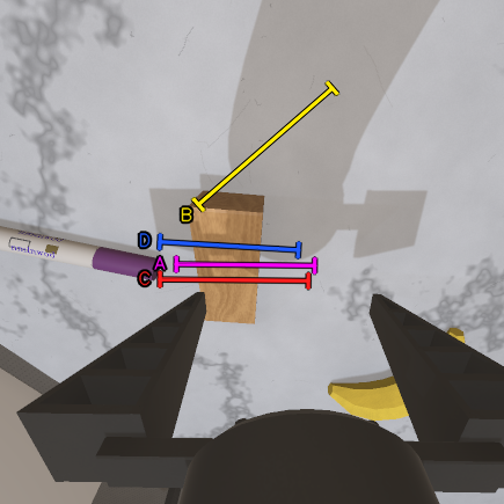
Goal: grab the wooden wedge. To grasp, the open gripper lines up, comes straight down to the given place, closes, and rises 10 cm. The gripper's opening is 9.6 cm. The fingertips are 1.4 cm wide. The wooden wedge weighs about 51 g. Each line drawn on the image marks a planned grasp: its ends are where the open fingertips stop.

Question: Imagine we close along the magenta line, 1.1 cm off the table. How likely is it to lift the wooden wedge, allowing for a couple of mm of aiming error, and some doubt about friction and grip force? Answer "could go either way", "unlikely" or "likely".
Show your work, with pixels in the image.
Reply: Open fingertips: (176, 264) and (314, 265)
Way in: clear.
The fingers overlap it by 1.3 cm from their tips.
Width at the pads: 4.0 cm
Once gripped, the pads press on it head-on.
Weight: about 51 g
Center of mass: (229, 252), 1.0 cm horizontally from the middle of where it's gripped
The pads can hold that.
Answer: likely
